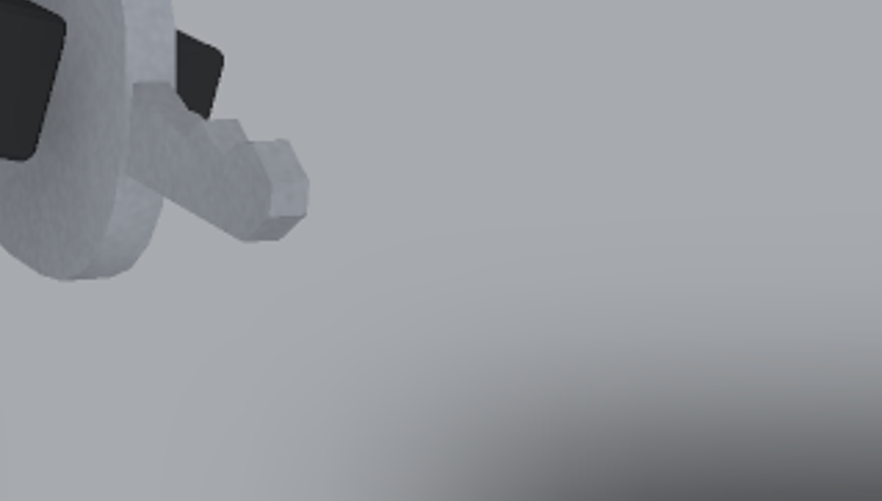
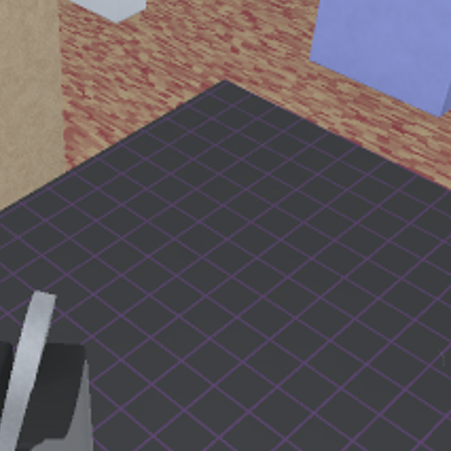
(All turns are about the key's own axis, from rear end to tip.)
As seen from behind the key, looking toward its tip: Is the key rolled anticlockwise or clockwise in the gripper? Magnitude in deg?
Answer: 12° clockwise

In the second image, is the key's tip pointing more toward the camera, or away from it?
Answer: away

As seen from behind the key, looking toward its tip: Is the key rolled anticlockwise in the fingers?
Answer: no

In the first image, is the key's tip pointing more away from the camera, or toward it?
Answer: toward
